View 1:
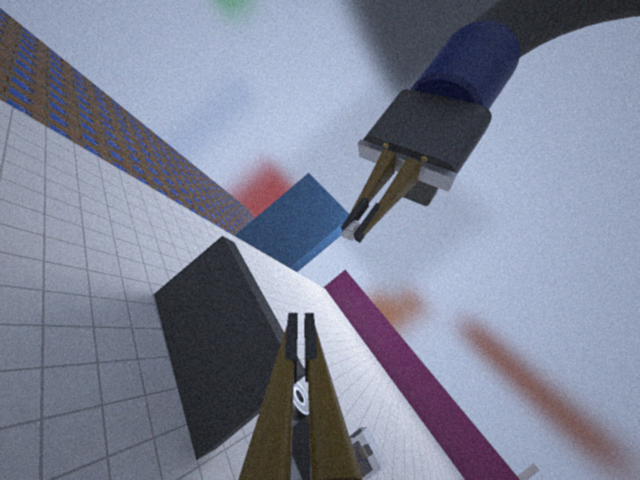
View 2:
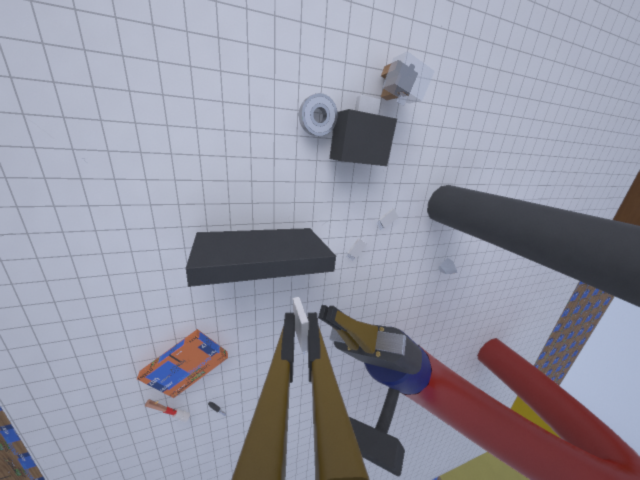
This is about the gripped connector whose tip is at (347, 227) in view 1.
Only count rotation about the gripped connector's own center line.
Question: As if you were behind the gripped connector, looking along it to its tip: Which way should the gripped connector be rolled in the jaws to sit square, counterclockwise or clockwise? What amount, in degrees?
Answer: Clockwise, 17°
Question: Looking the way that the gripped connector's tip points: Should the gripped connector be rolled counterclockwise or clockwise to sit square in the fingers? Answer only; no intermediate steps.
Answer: Clockwise
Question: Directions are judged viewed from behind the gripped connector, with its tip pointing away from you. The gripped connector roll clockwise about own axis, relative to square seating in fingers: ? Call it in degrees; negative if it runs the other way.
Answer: -17
